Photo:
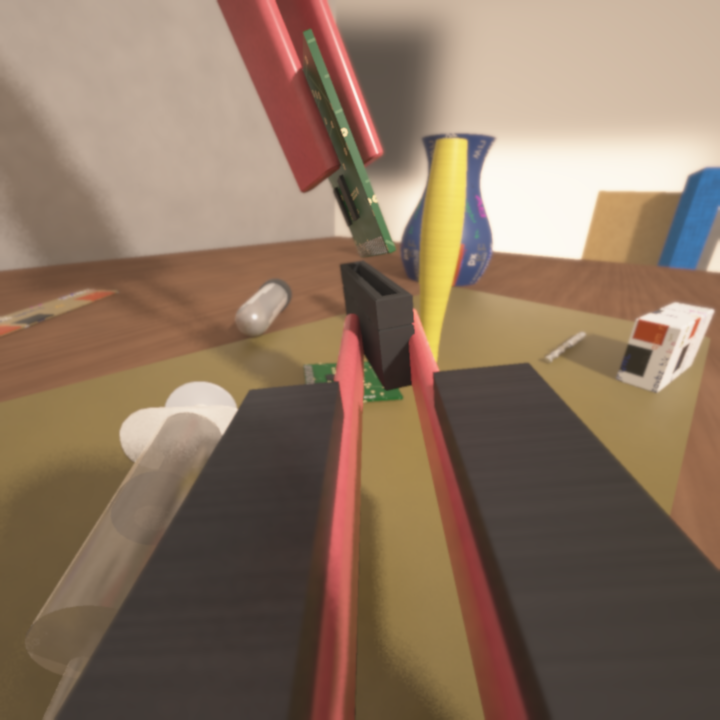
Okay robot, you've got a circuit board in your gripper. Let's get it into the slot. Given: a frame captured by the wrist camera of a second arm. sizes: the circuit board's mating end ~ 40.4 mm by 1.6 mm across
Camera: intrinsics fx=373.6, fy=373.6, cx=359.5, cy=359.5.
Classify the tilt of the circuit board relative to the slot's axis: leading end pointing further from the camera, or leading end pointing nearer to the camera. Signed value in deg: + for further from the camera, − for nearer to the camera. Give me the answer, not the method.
-8
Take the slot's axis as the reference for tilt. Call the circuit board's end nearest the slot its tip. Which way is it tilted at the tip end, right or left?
right
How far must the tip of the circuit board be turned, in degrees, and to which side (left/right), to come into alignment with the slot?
17 degrees, left
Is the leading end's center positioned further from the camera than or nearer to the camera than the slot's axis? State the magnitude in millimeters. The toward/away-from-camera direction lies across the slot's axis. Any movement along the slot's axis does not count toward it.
nearer, 3.0 mm
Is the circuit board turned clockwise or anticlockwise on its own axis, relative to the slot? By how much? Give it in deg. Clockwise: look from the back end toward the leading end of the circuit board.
clockwise, 1 degree
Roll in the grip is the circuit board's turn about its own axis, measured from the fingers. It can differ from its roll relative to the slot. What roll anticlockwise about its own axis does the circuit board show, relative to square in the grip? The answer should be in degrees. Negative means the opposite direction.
-30
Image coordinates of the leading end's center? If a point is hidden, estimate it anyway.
x=375, y=255
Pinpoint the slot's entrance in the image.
x=368, y=275
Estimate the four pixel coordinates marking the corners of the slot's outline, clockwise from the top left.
x=347, y=263, x=358, y=262, x=398, y=292, x=383, y=295
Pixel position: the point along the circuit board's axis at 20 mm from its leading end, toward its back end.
x=344, y=179
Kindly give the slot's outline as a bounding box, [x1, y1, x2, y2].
[347, 262, 398, 295]
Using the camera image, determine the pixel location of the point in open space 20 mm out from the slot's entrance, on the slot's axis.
x=360, y=198
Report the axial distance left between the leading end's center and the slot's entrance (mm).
5.9 mm
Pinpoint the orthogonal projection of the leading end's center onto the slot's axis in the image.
x=366, y=254
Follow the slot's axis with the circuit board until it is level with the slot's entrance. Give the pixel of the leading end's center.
x=377, y=277
